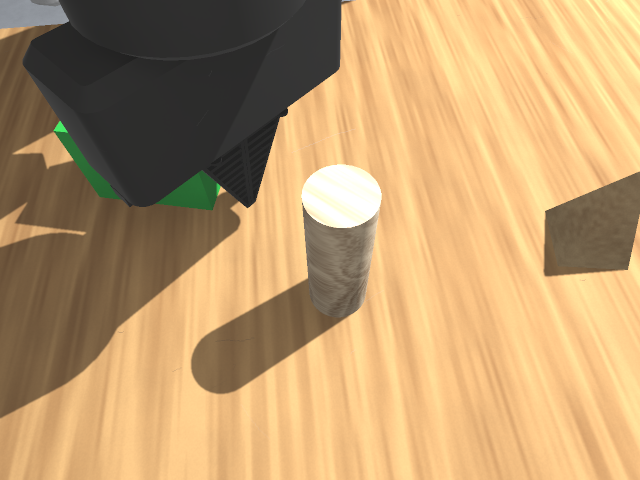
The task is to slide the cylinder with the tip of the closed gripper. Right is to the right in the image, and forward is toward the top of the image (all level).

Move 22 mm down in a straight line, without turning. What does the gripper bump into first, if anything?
The table
